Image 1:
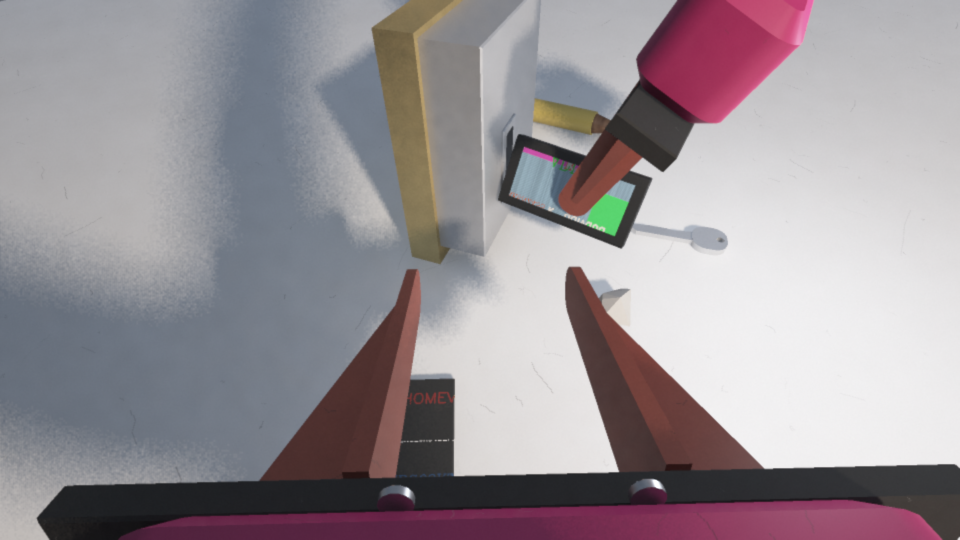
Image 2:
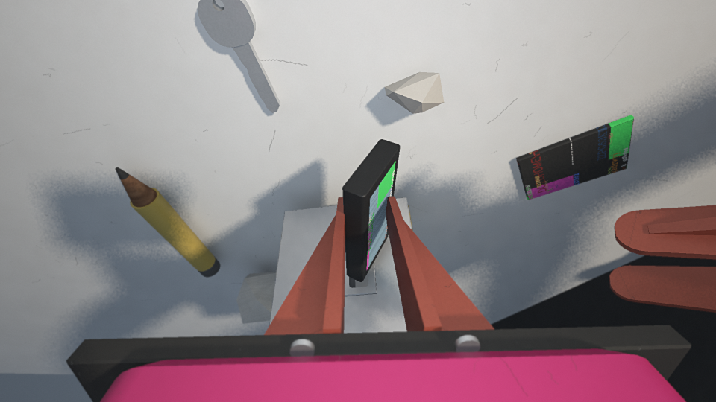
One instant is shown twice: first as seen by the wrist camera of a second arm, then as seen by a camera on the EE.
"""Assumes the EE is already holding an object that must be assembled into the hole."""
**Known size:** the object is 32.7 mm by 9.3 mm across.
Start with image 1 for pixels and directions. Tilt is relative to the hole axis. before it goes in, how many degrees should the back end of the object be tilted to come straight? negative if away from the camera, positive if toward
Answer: -5°

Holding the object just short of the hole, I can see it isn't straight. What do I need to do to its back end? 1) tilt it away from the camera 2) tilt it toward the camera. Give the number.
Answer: 1

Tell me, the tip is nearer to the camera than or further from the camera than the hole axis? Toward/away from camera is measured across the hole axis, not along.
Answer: nearer

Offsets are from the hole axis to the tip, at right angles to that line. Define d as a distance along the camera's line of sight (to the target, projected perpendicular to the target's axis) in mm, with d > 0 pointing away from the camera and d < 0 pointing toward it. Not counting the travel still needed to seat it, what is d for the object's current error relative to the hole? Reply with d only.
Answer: -5.0

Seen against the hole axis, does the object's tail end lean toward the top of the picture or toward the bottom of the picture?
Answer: down

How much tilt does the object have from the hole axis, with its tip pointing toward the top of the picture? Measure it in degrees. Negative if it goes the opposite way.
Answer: 8

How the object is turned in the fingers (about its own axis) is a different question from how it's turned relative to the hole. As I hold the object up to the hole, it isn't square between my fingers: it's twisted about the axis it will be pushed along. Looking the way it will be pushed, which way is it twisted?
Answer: Clockwise

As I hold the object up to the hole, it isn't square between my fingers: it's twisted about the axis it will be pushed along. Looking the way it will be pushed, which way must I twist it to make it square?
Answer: Counterclockwise

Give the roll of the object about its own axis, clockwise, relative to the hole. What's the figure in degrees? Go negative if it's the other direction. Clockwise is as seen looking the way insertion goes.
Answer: 30

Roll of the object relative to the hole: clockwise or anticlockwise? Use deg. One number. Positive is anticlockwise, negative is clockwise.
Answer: -30

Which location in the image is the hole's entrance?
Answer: (509, 160)

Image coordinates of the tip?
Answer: (510, 167)

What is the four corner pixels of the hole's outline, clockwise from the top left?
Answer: (513, 124), (511, 182), (505, 193), (506, 135)

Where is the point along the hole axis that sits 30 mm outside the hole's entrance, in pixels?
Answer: (568, 172)

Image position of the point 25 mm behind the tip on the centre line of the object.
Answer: (558, 185)

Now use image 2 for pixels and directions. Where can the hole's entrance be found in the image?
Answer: (357, 257)

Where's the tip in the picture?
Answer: (368, 254)

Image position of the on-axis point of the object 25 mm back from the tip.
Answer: (369, 225)

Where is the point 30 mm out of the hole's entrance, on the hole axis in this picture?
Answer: (348, 227)

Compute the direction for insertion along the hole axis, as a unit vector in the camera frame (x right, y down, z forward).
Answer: [0.14, 0.61, 0.78]

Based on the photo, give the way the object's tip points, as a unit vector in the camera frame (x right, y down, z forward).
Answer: [0.00, 0.66, 0.75]

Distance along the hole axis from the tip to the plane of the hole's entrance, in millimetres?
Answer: 2.8 mm

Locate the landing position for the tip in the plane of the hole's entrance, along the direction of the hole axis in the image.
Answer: (368, 256)

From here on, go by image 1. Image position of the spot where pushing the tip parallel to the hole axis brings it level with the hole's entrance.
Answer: (505, 166)
